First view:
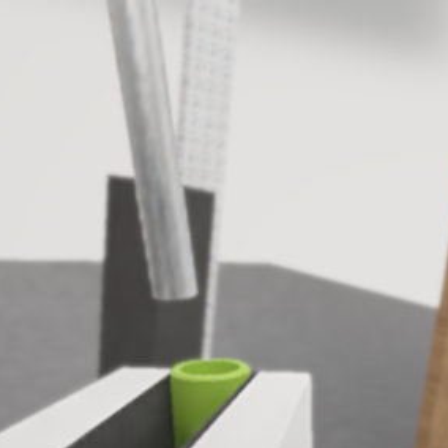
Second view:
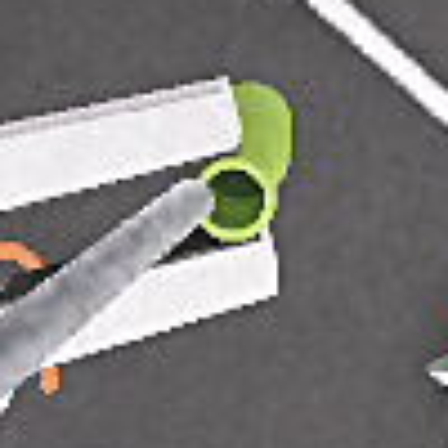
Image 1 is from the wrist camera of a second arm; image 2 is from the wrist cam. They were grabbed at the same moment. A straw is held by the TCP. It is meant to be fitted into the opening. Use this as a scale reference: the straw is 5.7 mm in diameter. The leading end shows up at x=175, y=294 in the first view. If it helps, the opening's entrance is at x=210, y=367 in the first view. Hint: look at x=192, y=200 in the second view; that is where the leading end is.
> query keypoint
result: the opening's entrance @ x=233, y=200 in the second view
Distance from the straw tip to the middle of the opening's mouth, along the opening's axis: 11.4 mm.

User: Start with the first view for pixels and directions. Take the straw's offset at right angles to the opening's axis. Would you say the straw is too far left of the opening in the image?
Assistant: Yes
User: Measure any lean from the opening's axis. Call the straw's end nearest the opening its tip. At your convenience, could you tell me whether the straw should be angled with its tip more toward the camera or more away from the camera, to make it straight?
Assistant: Toward
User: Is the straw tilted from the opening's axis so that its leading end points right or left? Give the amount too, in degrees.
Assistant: 4° right
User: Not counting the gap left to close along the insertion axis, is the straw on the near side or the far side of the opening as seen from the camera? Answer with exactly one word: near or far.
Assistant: near
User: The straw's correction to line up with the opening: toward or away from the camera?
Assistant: Away
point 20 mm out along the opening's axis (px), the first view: x=202, y=228
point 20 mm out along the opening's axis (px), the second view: x=227, y=223
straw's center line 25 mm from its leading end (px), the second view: x=155, y=230
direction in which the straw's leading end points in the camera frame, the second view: [0.15, -0.24, 0.96]
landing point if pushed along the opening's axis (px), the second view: x=196, y=187
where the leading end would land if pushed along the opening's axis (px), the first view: x=180, y=375
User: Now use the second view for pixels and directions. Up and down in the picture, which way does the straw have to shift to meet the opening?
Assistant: Down
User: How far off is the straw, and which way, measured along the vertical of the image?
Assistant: 1.6 mm toward the top
